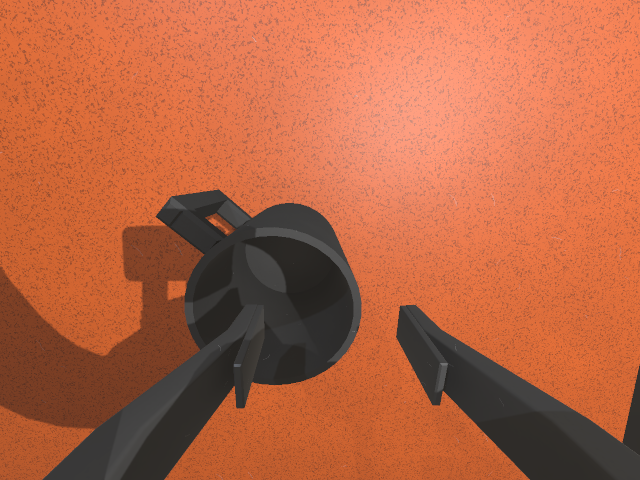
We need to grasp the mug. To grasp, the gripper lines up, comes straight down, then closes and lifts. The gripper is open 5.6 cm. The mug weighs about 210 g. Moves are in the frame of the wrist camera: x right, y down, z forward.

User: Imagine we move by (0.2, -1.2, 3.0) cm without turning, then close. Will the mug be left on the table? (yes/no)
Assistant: no

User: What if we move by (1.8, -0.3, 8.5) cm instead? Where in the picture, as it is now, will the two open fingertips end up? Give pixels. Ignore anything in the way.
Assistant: (313, 280) and (386, 280)

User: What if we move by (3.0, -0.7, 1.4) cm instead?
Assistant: (334, 295) and (450, 296)

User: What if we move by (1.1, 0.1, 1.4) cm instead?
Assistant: (295, 313) and (411, 313)

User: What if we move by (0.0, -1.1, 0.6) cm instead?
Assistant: (267, 291) and (393, 292)
